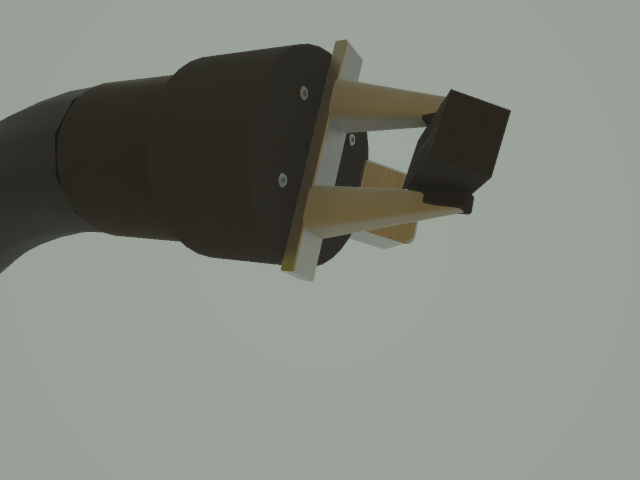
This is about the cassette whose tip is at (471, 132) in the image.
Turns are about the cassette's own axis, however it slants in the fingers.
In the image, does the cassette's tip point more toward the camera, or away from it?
toward
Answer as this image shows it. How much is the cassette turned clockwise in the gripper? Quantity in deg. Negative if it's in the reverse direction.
7
